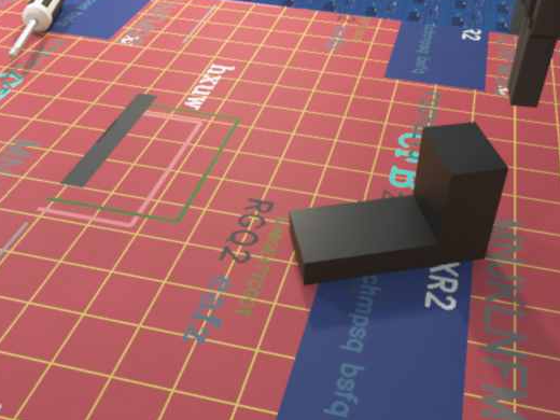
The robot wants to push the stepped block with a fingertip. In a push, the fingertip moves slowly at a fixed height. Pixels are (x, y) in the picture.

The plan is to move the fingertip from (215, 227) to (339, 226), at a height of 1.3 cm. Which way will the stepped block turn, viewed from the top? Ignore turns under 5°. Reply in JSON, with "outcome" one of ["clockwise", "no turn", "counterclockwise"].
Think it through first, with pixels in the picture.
In the picture, it goes mostly right.
The center of mass is at (417, 211). Projected to the push's height, it's at (415, 222).
The push's line passes through the center of mass.
Pushing right, through the center of mass, slides it with almost no turn.
Answer: {"outcome": "no turn"}
